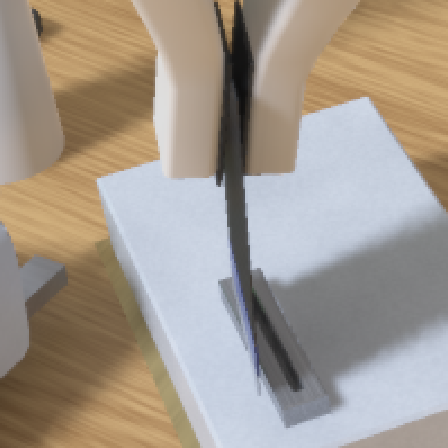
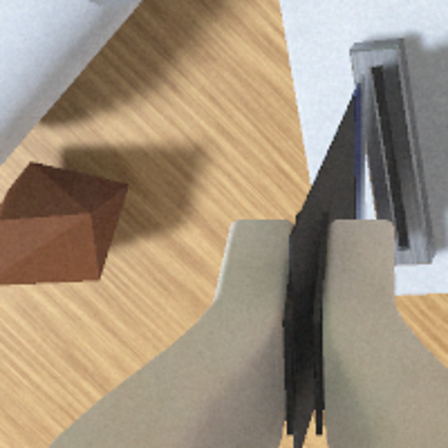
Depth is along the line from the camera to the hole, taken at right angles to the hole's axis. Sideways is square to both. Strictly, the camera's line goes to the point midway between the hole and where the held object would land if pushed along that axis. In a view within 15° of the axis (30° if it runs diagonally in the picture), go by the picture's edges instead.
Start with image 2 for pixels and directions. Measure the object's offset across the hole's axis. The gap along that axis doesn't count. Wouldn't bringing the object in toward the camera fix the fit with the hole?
Yes

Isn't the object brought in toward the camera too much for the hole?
No

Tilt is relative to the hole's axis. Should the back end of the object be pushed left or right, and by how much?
Left, 4.9°

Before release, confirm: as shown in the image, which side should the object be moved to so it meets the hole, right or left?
Right

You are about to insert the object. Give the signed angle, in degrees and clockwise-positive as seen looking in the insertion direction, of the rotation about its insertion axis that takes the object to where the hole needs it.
-8.8°

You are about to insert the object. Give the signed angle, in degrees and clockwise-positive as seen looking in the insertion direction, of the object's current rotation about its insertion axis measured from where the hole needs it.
+8.8°

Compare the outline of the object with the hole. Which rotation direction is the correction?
Counterclockwise
